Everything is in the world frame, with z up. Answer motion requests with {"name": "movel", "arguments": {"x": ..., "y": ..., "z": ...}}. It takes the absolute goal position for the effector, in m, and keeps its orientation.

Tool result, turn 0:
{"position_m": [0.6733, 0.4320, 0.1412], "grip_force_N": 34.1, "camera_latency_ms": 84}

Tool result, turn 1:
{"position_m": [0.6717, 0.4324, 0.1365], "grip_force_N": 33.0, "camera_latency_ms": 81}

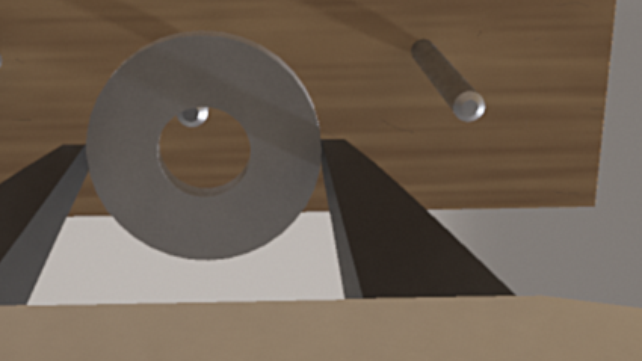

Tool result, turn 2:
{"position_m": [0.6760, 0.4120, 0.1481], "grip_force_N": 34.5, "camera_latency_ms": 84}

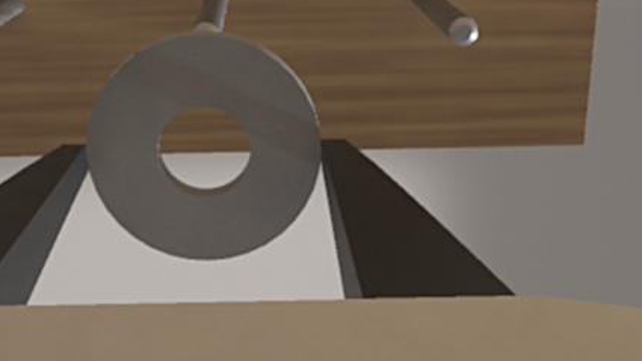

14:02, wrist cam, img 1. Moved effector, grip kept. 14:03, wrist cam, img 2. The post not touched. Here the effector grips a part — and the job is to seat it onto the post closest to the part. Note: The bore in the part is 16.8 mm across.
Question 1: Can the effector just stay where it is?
{"name": "movel", "arguments": {"x": 0.6760, "y": 0.4120, "z": 0.1481}}
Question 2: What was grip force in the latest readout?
34.5 N
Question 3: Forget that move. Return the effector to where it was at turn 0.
{"name": "movel", "arguments": {"x": 0.6733, "y": 0.4320, "z": 0.1412}}
